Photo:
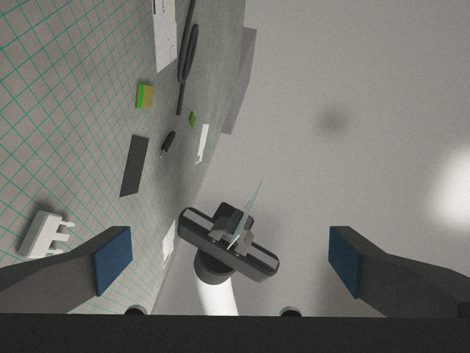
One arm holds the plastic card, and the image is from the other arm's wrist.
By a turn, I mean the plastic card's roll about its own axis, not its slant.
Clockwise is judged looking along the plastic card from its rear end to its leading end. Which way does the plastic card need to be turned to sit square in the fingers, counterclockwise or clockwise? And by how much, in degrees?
Counterclockwise, 4.8 degrees
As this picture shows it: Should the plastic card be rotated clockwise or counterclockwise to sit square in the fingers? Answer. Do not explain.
Clockwise
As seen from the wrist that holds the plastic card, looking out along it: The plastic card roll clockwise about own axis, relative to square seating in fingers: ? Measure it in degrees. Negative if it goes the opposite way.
+4.8
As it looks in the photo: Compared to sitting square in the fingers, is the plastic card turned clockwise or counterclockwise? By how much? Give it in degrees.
Counterclockwise, 4.8 degrees
